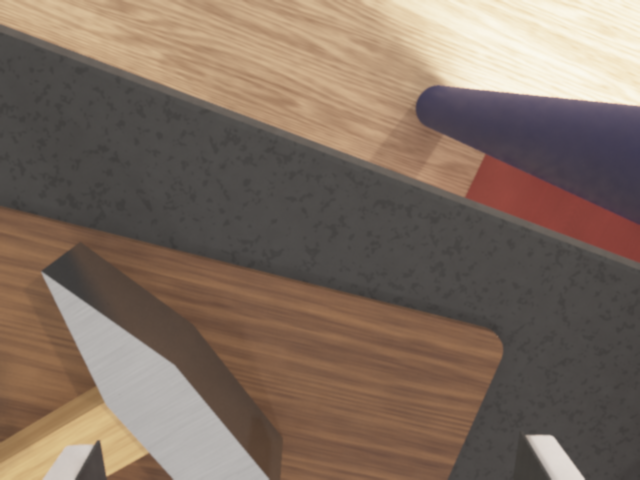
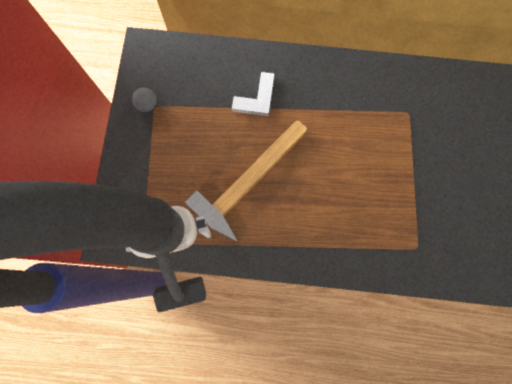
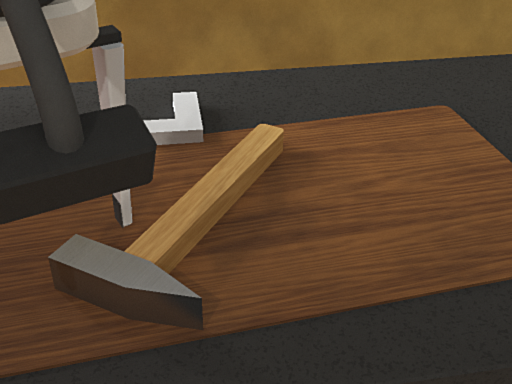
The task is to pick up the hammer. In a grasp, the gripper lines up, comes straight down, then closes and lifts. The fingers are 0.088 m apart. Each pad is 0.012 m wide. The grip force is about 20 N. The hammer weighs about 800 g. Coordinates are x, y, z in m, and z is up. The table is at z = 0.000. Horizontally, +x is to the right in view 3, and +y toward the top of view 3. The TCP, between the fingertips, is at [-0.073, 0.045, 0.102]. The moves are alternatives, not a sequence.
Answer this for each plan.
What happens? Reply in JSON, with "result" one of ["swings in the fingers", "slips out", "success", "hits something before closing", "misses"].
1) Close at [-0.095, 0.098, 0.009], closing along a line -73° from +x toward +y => {"result": "slips out"}
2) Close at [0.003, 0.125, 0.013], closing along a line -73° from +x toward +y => {"result": "hits something before closing"}
